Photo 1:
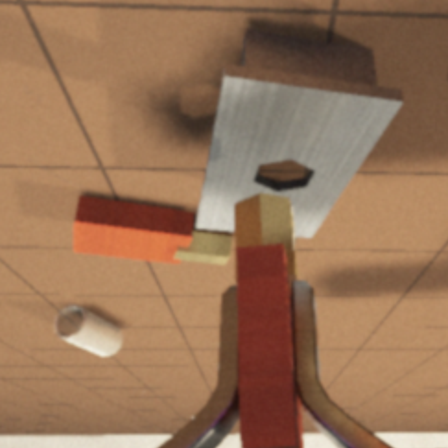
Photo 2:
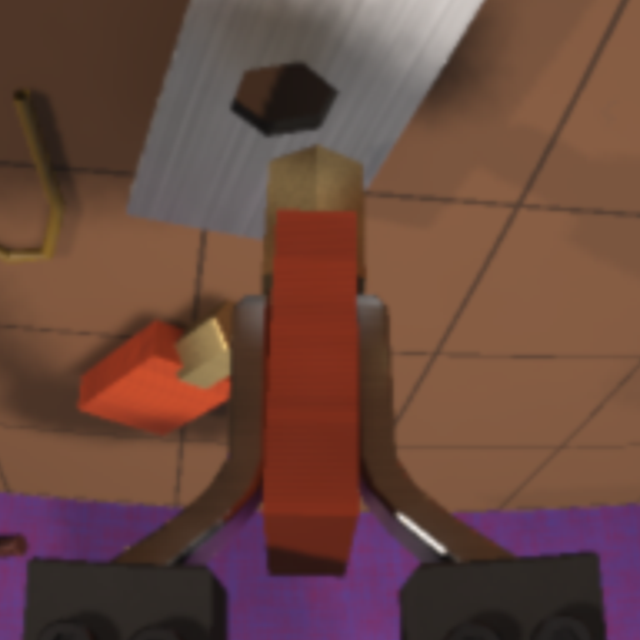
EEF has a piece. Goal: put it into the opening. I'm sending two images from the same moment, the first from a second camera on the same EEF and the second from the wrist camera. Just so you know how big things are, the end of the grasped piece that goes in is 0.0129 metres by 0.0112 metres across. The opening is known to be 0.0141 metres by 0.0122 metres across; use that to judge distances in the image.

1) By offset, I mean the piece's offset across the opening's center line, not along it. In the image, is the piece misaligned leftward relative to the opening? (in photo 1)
Yes
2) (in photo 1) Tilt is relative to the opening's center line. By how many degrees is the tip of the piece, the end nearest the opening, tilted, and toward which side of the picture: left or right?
3° to the left
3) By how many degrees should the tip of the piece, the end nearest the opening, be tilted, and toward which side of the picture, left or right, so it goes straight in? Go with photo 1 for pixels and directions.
3° to the right
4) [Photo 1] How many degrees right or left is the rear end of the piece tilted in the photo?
3° right.
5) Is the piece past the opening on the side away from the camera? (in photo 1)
No
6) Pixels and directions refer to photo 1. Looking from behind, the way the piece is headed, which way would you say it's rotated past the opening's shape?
Counterclockwise.
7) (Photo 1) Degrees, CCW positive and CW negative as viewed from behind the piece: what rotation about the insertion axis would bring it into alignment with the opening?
-18°
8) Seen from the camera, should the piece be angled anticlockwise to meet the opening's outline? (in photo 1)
No
